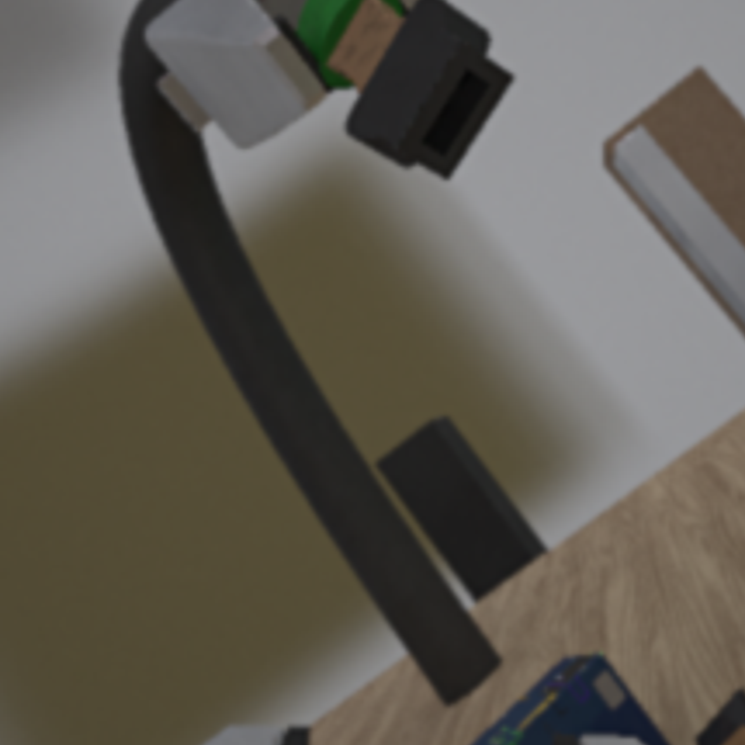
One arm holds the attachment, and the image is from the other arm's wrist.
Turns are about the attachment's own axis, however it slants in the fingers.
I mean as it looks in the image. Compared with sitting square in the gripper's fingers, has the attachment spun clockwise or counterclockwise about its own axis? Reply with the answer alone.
counterclockwise
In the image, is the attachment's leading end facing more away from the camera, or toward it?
toward
